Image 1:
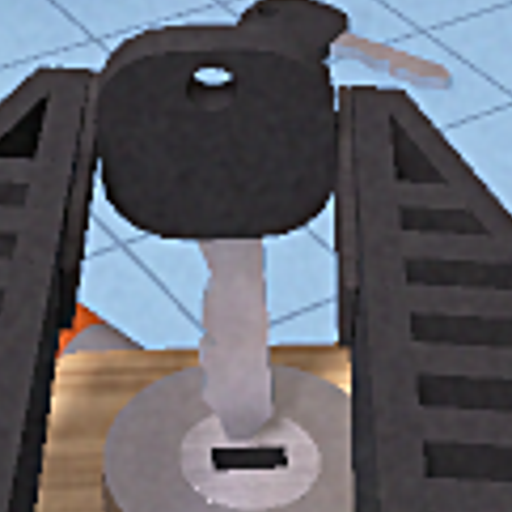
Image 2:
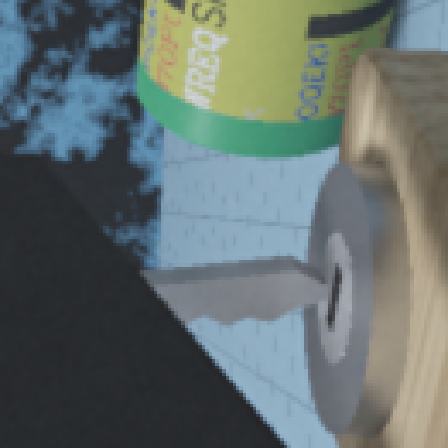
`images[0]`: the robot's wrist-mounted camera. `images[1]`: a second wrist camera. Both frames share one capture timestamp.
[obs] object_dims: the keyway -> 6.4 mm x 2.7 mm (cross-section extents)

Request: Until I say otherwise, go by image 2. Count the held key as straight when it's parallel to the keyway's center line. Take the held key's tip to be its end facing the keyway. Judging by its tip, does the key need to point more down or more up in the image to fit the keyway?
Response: down

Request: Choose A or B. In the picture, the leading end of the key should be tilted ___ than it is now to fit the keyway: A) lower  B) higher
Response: A

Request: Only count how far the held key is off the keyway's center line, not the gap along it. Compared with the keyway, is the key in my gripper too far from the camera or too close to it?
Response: It's too far from the camera.

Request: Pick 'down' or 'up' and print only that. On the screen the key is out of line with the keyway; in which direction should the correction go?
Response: down

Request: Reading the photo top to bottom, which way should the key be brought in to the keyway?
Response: Toward the bottom
